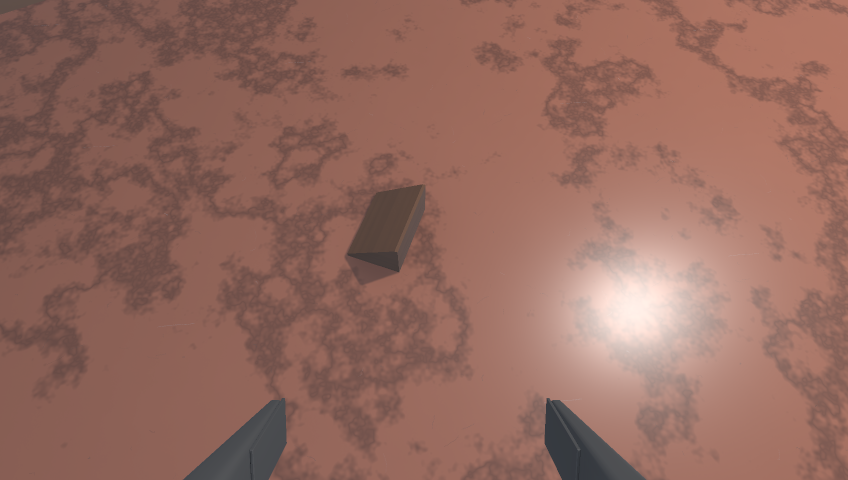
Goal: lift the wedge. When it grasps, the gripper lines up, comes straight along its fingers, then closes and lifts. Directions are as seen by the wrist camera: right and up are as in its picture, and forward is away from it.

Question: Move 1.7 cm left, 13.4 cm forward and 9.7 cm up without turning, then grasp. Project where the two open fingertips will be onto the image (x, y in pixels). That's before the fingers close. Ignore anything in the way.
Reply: [326, 179] and [458, 180]

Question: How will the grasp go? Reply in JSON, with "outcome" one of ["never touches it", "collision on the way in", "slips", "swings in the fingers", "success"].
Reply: {"outcome": "never touches it"}

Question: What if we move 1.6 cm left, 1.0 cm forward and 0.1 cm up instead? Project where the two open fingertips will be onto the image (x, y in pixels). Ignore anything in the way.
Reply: [250, 405] and [491, 405]

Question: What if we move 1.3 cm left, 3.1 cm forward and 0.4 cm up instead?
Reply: [279, 377] and [491, 377]

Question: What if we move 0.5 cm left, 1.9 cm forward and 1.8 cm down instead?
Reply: [289, 448] and [517, 448]
